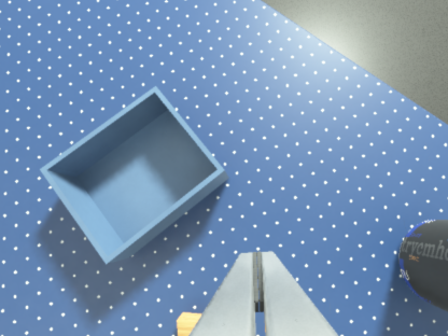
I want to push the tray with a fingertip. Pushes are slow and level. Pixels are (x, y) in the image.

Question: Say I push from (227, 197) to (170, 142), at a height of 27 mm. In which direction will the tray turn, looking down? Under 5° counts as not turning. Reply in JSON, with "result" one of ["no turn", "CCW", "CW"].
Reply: {"result": "CCW"}
